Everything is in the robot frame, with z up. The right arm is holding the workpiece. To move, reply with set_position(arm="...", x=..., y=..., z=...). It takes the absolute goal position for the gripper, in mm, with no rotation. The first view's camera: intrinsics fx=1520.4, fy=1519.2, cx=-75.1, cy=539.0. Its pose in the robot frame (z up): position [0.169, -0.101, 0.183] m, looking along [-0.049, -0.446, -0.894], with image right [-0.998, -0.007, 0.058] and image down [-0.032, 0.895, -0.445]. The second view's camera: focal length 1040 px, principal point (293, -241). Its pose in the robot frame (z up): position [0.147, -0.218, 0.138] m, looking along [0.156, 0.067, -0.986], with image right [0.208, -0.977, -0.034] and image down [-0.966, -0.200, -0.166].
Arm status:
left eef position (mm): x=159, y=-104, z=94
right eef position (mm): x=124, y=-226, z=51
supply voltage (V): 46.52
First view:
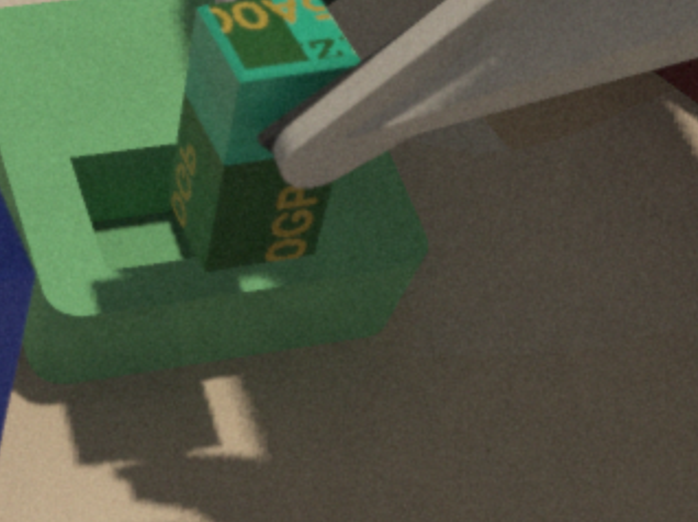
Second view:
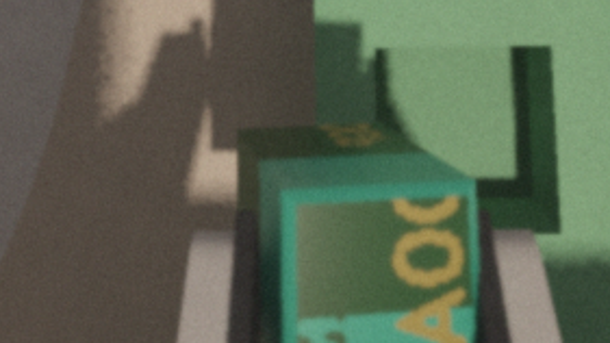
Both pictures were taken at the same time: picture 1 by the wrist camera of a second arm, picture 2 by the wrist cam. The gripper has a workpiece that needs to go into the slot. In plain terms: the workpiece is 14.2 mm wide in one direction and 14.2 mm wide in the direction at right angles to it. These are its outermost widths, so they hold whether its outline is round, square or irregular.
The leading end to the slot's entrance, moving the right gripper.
set_position(arm="right", x=131, y=-242, z=36)
